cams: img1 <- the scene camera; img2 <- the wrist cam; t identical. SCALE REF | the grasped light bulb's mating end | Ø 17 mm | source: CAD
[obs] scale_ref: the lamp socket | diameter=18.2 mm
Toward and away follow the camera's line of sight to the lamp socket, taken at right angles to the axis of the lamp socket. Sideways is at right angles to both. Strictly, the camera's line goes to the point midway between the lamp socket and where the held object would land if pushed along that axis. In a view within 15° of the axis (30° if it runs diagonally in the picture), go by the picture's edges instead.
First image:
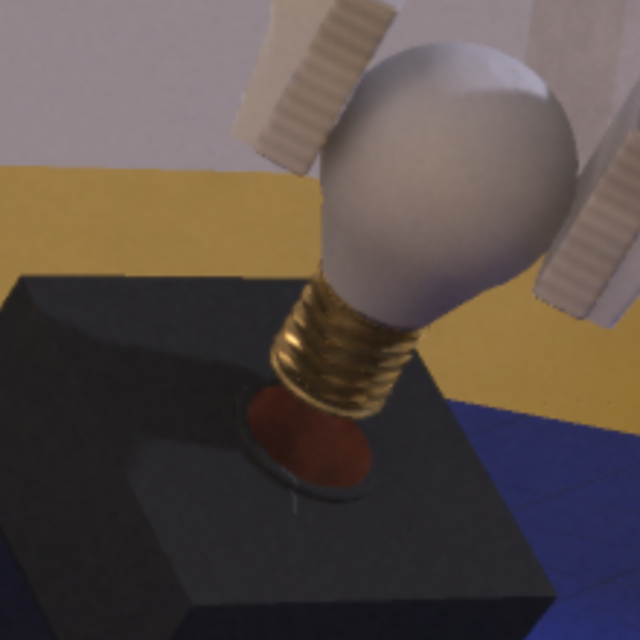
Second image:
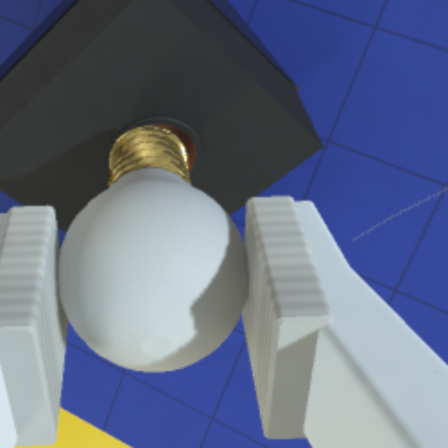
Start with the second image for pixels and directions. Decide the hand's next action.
Tilt the grasped light bulb's rear end 3 deg to the right and 4 deg further from the camera, pivoting on its leading end. Move the grasped light bulb 1.8 mm to the right and 4.8 mm further from the camera. Then guide it straight in.
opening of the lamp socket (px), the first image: [309, 436]
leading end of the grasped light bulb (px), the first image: [324, 379]
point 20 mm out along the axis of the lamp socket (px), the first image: [380, 335]
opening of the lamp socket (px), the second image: [156, 157]
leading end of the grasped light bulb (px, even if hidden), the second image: [148, 157]
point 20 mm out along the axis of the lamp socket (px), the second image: [164, 215]
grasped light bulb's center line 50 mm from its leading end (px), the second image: [155, 330]
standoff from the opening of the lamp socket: 5.9 mm
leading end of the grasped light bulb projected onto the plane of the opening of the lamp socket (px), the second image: [146, 141]
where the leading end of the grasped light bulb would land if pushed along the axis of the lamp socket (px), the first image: [303, 408]
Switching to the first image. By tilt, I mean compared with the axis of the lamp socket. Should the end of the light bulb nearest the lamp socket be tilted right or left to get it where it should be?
left
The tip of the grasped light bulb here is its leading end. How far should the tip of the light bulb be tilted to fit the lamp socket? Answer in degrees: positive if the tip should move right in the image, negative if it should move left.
-4°
